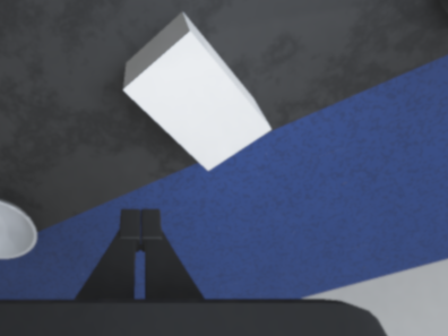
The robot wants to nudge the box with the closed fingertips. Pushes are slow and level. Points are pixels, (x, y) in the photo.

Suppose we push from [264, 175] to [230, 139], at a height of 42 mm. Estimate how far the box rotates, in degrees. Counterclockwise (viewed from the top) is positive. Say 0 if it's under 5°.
0
